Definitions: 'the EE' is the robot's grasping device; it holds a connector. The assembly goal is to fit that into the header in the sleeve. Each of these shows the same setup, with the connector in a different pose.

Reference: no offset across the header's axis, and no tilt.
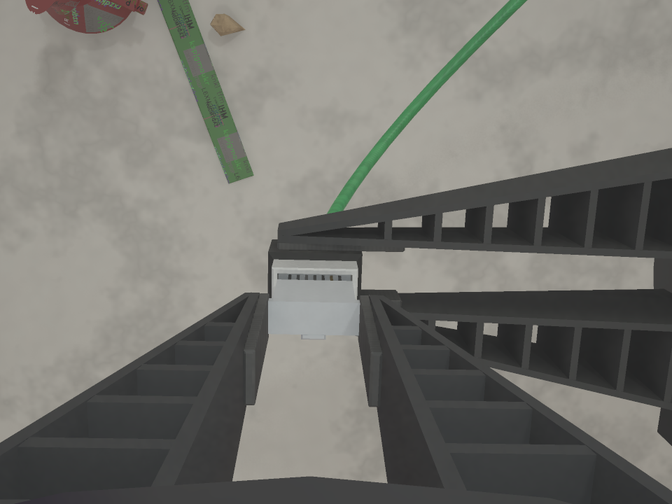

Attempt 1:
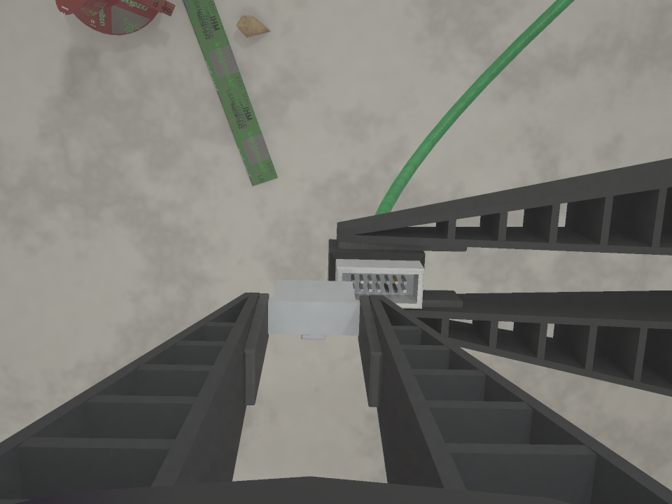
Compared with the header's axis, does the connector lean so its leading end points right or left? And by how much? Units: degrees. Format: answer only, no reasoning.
0°
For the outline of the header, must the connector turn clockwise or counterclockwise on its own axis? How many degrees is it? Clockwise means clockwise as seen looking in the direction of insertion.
0°
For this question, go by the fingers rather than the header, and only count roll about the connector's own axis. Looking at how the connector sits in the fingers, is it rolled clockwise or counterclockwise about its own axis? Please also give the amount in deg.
0°
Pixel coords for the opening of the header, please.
(379, 288)
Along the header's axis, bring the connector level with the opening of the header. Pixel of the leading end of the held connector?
(314, 292)
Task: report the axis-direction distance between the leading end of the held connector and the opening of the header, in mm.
1.2 mm

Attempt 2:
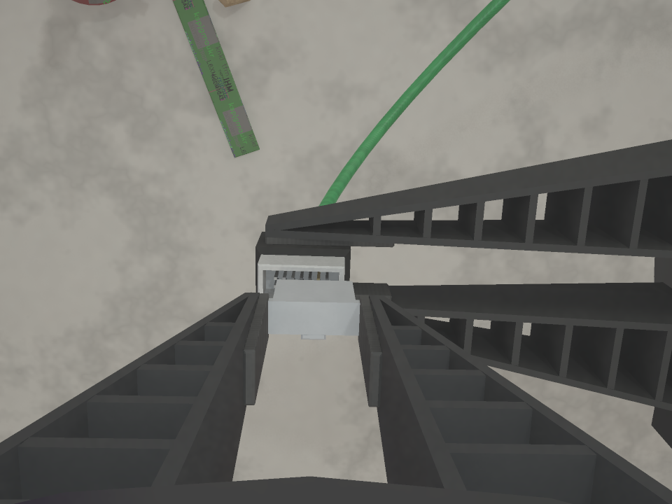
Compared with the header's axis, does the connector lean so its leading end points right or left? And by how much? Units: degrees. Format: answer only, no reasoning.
left, 1°
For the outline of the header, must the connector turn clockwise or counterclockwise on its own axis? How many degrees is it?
0°
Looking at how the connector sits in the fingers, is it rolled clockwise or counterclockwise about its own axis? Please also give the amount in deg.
0°
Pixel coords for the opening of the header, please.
(300, 285)
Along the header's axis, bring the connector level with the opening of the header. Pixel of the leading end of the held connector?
(314, 289)
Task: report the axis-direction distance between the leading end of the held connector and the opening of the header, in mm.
3.0 mm

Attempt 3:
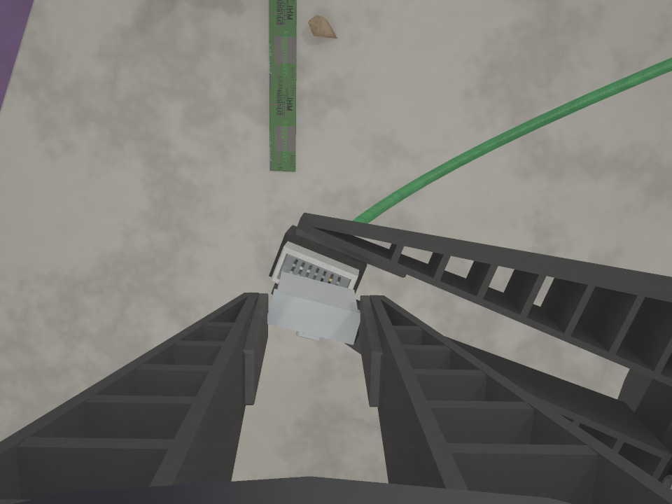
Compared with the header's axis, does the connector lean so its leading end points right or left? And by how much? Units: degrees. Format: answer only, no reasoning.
left, 5°
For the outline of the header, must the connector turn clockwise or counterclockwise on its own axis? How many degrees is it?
clockwise, 6°
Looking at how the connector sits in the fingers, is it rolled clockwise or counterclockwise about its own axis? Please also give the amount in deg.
clockwise, 13°
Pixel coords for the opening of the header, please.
(313, 279)
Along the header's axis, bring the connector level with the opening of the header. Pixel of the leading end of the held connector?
(320, 277)
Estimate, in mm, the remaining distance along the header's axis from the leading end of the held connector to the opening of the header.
Hard to tell from nearly end-on: about 10 to 28 mm. A side view would help.

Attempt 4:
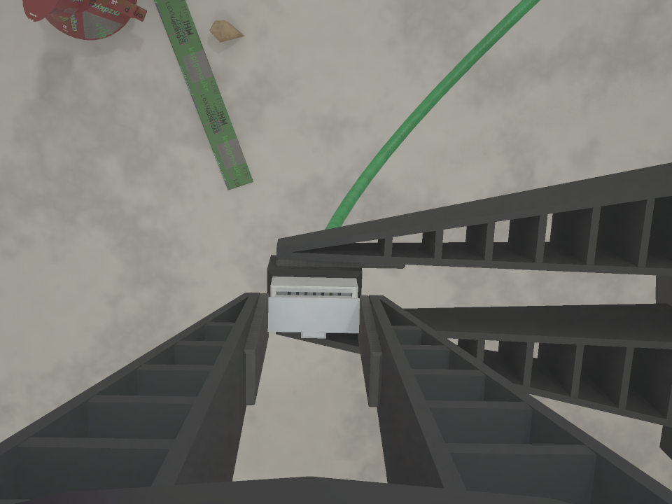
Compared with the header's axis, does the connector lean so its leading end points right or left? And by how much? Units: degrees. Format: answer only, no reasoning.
left, 1°
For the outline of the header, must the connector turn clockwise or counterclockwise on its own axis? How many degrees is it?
0°
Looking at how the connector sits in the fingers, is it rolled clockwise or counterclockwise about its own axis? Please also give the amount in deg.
0°
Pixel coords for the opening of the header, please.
(313, 306)
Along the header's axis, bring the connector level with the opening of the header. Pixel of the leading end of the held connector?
(313, 307)
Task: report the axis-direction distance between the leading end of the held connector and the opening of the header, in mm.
1.8 mm

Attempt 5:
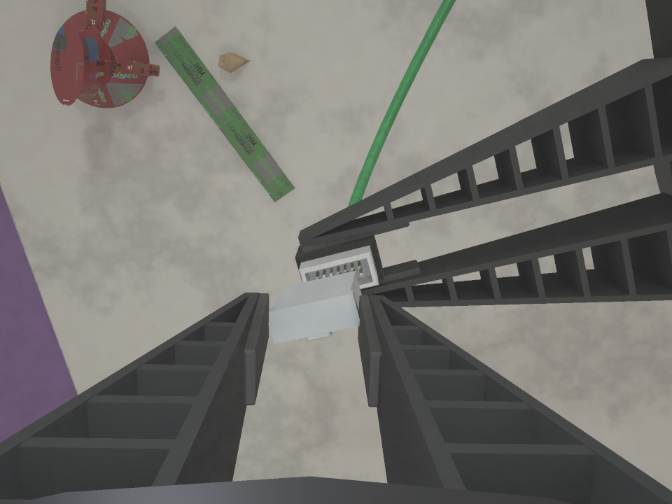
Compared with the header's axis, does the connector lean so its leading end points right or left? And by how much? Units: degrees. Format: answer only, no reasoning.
right, 4°
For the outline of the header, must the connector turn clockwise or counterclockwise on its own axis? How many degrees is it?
0°
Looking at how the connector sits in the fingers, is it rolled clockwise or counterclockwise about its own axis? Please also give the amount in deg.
counterclockwise, 17°
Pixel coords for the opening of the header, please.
(338, 277)
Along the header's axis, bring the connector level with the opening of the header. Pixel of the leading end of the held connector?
(328, 257)
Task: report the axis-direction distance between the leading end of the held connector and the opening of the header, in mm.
30.4 mm

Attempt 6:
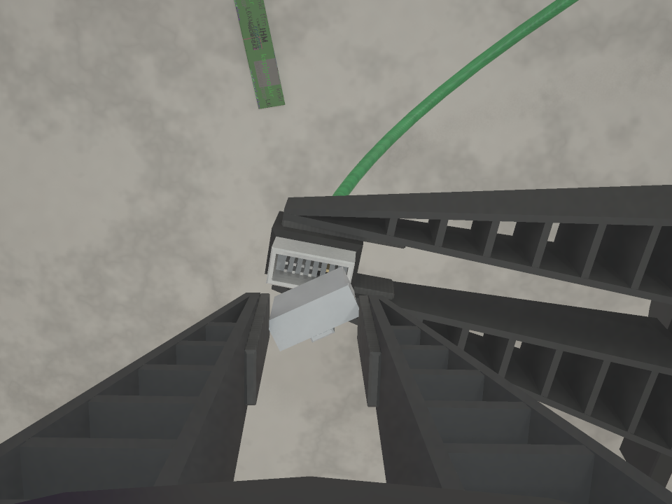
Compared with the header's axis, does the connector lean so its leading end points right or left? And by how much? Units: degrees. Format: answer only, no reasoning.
left, 3°
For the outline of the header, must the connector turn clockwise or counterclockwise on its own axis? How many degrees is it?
clockwise, 35°
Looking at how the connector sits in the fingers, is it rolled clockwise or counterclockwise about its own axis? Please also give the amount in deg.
counterclockwise, 26°
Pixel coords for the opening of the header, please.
(309, 273)
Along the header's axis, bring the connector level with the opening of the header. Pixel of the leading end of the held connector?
(317, 278)
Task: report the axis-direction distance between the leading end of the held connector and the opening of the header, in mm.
8.6 mm

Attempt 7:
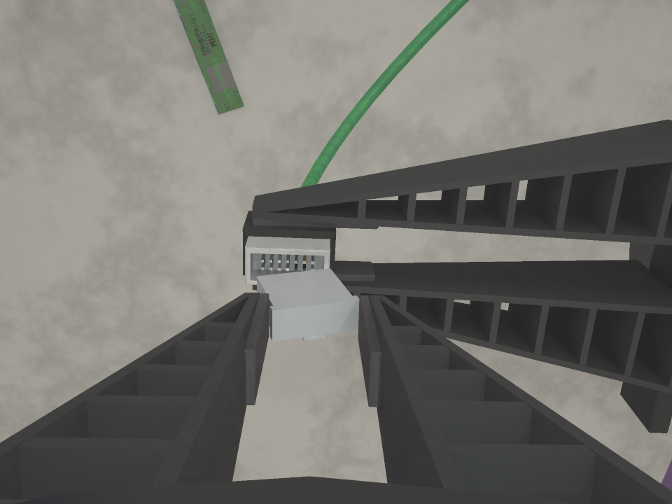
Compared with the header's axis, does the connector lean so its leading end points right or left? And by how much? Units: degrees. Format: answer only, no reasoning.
left, 18°
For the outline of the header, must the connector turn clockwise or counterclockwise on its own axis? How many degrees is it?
clockwise, 1°
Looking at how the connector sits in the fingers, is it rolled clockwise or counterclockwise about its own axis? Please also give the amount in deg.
0°
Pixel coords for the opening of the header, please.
(287, 268)
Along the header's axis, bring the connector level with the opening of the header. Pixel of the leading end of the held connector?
(295, 268)
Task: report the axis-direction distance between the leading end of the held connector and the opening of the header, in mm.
9.2 mm
